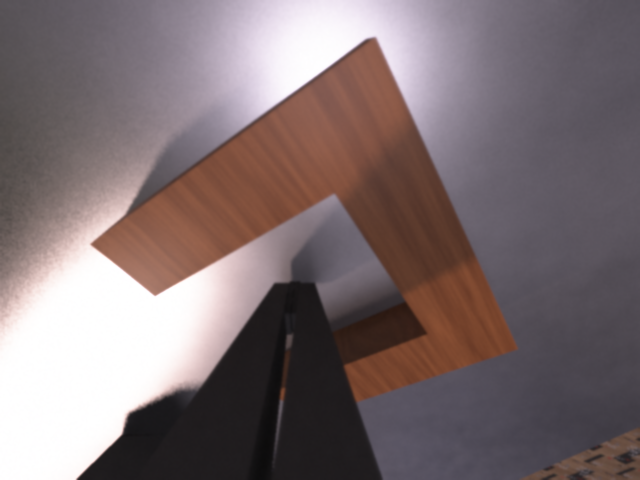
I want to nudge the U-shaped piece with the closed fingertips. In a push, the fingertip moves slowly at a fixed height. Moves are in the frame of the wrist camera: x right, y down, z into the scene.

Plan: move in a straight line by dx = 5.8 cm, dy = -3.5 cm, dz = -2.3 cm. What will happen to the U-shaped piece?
It slides along with almost no turn.

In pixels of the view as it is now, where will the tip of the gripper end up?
(450, 205)

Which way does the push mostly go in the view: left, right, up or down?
right

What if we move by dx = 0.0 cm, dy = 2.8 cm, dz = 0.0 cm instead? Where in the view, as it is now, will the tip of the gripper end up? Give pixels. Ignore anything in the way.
(295, 354)

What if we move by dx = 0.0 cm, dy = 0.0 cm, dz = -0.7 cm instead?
(294, 293)

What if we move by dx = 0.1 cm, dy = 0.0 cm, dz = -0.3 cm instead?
(298, 291)

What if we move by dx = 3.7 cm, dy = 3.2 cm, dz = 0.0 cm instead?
(380, 364)

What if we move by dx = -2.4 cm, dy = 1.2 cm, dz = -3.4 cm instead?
(214, 345)

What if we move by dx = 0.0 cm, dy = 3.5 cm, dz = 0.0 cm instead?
(295, 369)
